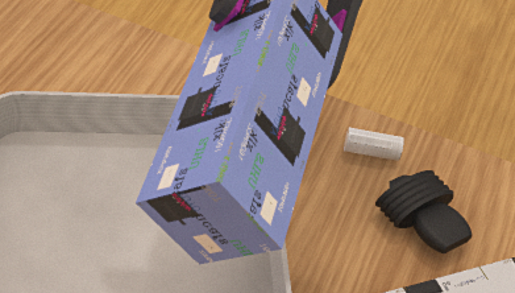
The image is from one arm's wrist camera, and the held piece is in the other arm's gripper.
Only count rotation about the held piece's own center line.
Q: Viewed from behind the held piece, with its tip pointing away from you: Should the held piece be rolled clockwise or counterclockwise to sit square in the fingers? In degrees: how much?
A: Clockwise, 17°
